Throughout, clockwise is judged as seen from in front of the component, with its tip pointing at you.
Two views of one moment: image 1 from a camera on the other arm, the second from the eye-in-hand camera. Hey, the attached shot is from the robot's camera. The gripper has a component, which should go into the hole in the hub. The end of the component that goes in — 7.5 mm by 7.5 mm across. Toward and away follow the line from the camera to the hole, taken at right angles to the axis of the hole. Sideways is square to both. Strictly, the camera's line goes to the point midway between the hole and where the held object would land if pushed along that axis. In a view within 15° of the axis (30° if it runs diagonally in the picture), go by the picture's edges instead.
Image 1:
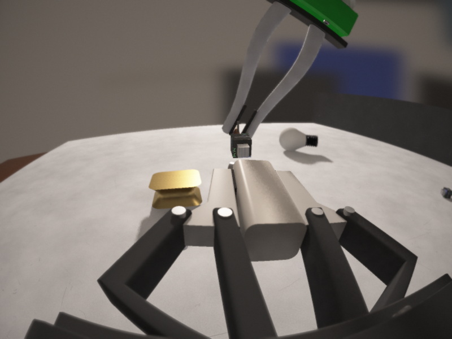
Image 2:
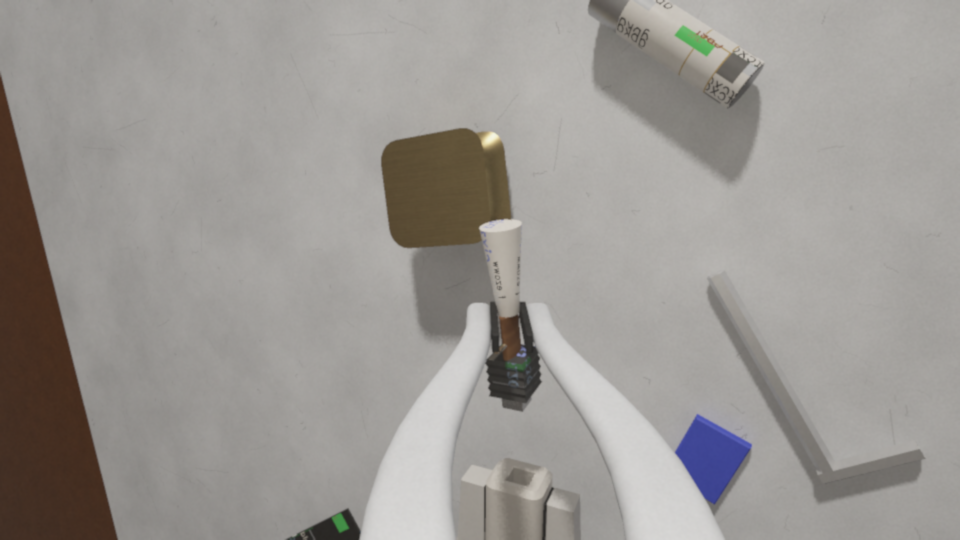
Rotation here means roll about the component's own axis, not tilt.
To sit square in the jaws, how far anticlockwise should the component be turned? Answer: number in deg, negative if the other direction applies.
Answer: -28
